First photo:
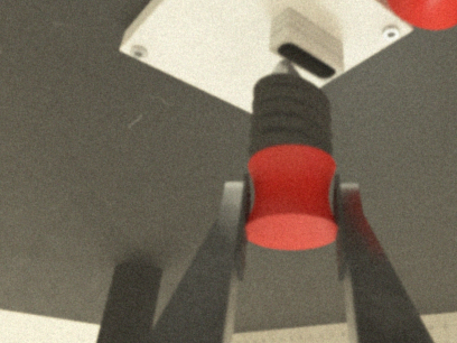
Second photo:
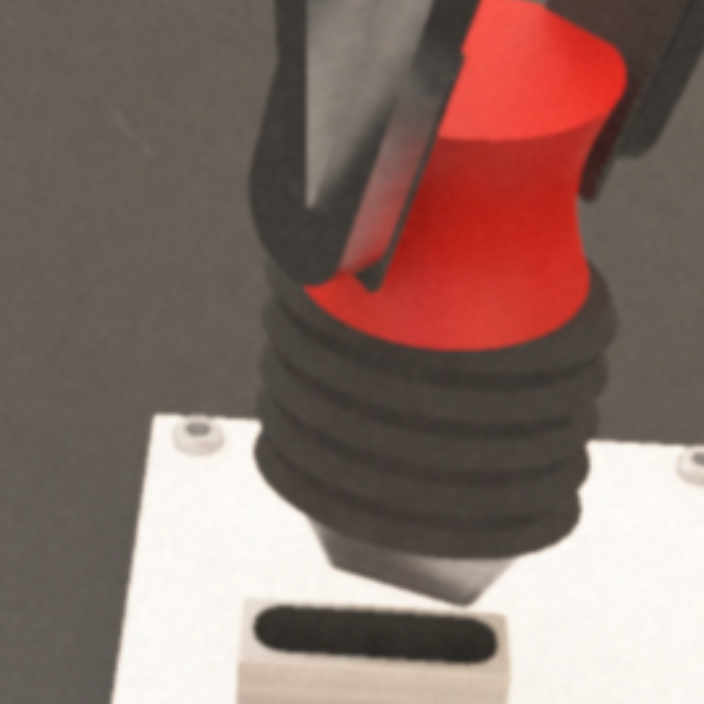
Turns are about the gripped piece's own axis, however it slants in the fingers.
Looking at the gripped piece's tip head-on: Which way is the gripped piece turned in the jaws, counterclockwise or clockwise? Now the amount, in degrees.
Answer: clockwise, 29.0°
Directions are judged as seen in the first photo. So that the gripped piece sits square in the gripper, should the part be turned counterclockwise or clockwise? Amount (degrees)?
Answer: clockwise, 29.0°
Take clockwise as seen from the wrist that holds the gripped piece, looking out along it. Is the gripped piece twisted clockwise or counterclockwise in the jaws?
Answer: counterclockwise
